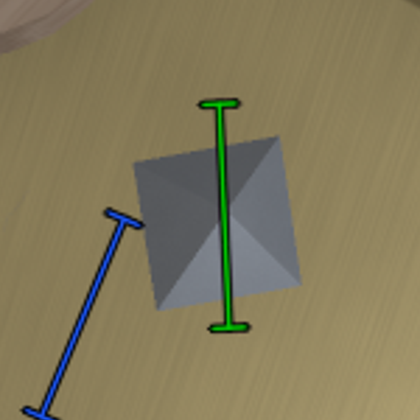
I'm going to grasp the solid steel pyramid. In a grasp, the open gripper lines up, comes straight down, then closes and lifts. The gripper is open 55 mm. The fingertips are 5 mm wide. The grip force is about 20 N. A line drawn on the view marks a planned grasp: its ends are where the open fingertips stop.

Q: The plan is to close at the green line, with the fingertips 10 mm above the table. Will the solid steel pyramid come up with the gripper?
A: No
